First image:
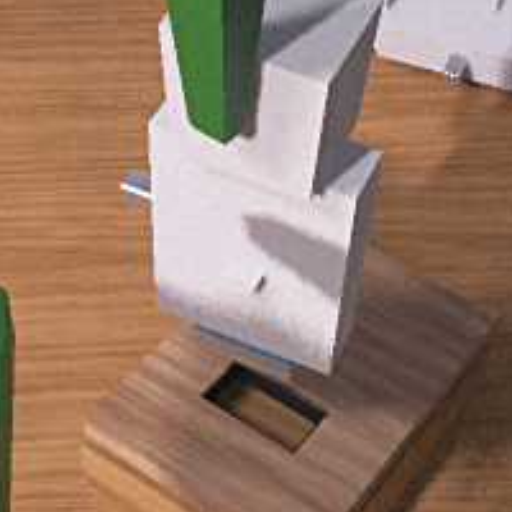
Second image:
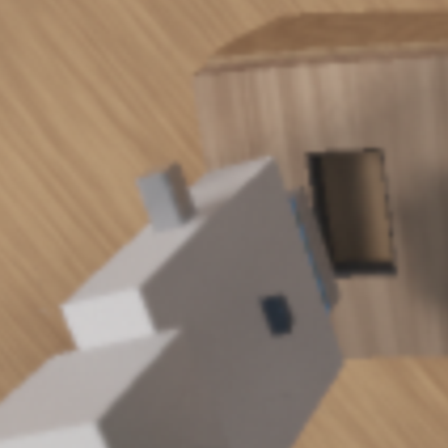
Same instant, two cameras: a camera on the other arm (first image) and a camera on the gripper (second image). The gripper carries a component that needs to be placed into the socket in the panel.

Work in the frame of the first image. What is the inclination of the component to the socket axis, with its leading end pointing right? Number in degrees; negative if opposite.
1.9
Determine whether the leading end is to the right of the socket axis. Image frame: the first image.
No
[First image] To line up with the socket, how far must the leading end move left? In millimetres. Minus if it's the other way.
-3
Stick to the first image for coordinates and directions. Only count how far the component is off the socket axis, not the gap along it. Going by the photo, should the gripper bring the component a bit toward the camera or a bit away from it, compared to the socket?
A bit away from the camera, 2 mm.
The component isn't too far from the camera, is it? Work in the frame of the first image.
No, it isn't.
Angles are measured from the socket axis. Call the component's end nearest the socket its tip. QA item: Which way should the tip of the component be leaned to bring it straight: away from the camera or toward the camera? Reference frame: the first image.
The tip should be leaned 3.2° toward the camera.
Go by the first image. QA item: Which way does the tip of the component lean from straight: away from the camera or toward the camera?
The tip leans 3.2° away from the camera.
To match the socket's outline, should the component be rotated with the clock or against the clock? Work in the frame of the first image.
with
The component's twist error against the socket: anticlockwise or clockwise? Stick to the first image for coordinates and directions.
The twist error is anticlockwise.
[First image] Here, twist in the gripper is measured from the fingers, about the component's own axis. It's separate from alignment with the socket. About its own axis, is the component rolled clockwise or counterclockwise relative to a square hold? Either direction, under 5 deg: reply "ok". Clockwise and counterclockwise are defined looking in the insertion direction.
Counterclockwise
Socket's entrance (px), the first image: (265, 403)
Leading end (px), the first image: (252, 347)
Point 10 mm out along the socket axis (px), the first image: (270, 367)
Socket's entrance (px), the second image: (351, 214)
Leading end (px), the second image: (297, 246)
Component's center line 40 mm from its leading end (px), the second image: (172, 395)
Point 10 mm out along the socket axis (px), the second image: (333, 242)
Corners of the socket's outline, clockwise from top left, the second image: (309, 156), (379, 152), (393, 272), (326, 275)
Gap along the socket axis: 16 mm
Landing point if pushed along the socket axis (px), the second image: (329, 201)
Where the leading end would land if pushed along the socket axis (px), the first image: (245, 408)
